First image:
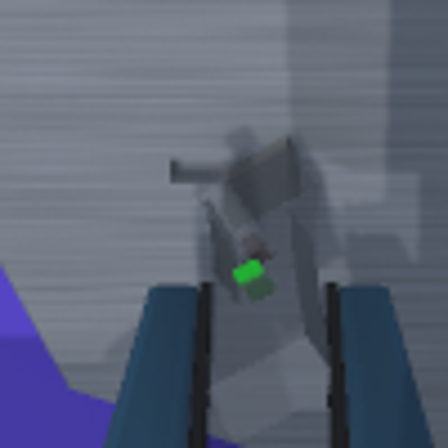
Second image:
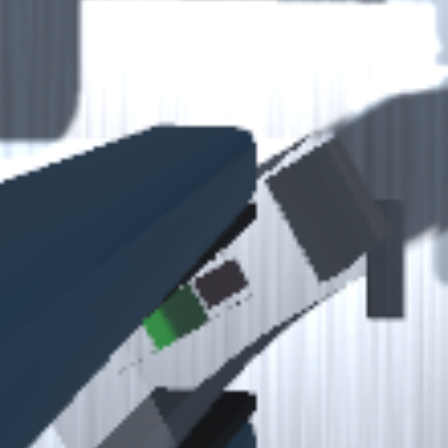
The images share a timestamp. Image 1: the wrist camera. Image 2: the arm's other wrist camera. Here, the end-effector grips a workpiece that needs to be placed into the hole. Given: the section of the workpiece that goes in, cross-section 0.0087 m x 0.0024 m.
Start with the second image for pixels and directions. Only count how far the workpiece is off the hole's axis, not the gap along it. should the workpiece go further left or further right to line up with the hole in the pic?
further right

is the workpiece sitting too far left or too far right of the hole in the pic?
too far left

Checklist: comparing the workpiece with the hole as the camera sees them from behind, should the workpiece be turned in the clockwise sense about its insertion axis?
Yes

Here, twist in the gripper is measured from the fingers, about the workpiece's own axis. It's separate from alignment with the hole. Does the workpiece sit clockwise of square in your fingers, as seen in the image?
No

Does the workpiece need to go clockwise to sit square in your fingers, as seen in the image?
Yes

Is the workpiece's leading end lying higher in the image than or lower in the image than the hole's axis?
higher

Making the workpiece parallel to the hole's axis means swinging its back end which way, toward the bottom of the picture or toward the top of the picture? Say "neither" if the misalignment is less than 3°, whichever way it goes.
neither

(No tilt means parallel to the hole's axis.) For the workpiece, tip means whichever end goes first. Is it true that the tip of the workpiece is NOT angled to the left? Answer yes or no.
yes
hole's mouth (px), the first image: [210, 172]
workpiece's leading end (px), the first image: [260, 160]
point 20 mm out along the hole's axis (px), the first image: [203, 269]
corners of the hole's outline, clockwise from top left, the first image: [169, 159], [250, 159], [251, 184], [169, 184]
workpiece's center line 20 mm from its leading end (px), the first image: [264, 247]
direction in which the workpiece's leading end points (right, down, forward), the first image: [-0.02, -0.31, 0.95]
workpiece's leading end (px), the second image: [352, 189]
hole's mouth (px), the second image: [385, 259]
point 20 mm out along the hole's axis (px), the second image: [311, 347]
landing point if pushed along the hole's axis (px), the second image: [357, 185]
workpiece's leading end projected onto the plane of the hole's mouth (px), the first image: [260, 154]
